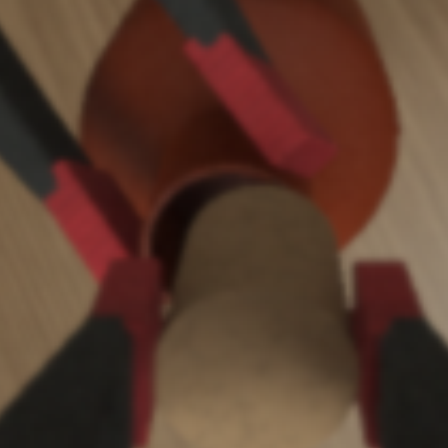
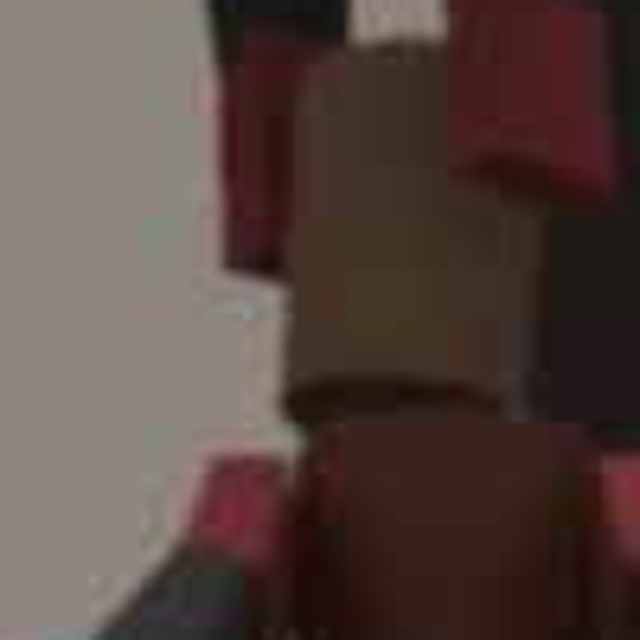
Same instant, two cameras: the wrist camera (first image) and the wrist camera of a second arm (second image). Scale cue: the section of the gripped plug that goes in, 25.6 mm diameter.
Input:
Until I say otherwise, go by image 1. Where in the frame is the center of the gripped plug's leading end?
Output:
(262, 254)
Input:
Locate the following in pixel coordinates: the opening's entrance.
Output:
(229, 249)
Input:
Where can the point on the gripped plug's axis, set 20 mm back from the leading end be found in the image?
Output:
(259, 317)
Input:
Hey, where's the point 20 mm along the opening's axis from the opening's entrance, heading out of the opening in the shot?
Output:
(224, 299)
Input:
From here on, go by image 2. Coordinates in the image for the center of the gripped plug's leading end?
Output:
(398, 419)
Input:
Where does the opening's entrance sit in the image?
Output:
(443, 450)
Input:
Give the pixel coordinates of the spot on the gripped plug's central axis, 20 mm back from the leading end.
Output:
(414, 238)
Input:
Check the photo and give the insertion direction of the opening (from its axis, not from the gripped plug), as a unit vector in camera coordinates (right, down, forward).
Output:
[0.00, 0.94, -0.35]
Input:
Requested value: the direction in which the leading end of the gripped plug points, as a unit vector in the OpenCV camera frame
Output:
[-0.07, 0.91, -0.40]
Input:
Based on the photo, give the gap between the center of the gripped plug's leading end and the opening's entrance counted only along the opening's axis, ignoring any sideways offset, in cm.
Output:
0.42
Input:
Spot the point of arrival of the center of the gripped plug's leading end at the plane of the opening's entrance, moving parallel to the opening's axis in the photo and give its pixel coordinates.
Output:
(398, 459)
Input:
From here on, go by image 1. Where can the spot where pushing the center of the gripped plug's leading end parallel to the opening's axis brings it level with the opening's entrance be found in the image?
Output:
(262, 244)
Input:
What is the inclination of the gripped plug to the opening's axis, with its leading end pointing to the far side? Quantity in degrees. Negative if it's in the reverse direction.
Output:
-5
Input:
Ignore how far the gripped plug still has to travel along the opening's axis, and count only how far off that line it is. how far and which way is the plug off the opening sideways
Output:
5.3 mm right
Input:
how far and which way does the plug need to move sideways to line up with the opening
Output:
5.3 mm left
